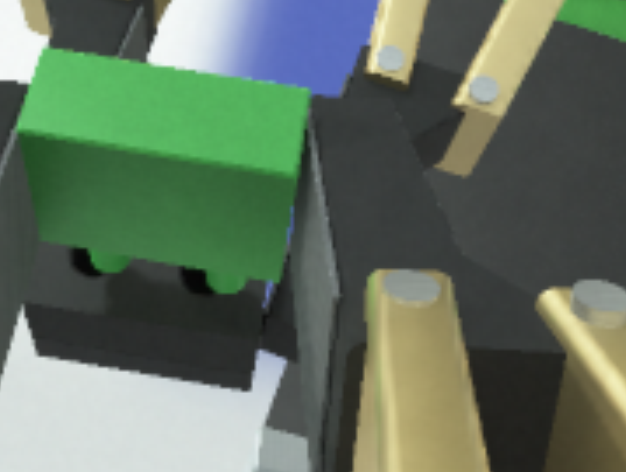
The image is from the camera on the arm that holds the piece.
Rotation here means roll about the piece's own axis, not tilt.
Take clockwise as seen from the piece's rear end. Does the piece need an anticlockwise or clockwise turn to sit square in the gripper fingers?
anticlockwise
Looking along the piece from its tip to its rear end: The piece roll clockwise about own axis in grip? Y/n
no
